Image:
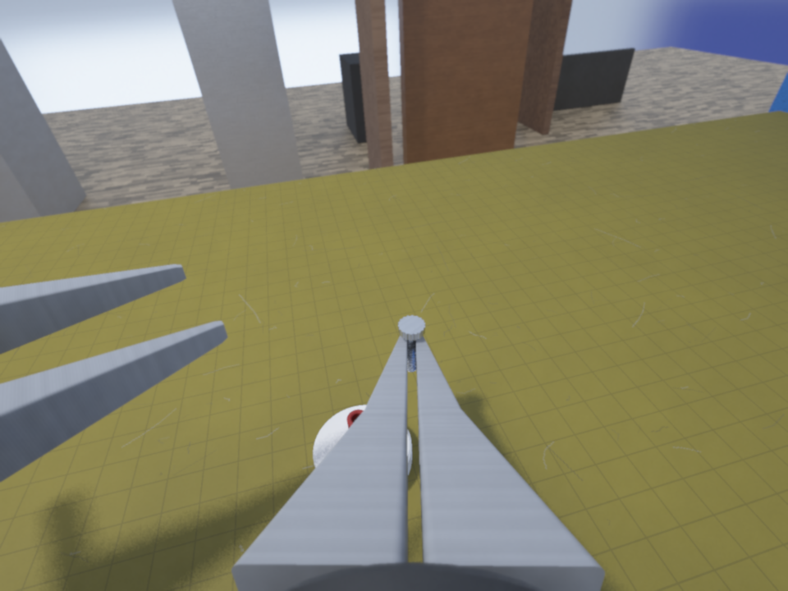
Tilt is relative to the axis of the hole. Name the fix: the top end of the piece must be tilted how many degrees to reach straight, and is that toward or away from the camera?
1.7 degrees away from the camera
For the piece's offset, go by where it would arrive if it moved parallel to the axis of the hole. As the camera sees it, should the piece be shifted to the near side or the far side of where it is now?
the near side
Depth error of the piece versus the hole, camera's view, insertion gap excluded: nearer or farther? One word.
farther
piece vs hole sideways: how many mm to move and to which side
22 mm, left
